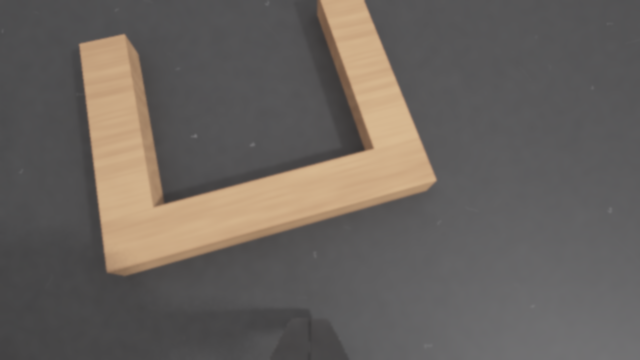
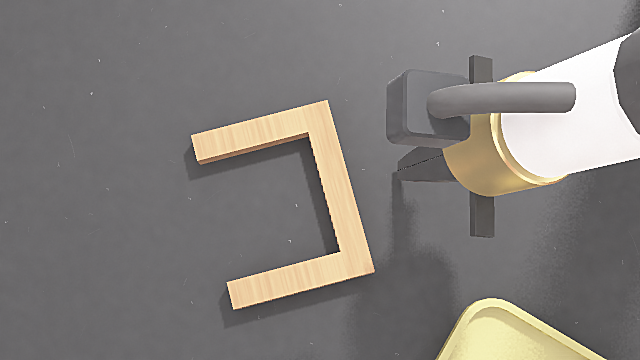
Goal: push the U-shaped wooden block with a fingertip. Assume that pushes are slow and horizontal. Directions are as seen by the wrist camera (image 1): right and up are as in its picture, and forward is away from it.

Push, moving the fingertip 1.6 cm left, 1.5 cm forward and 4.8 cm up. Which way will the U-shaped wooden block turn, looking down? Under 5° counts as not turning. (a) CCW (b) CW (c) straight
c
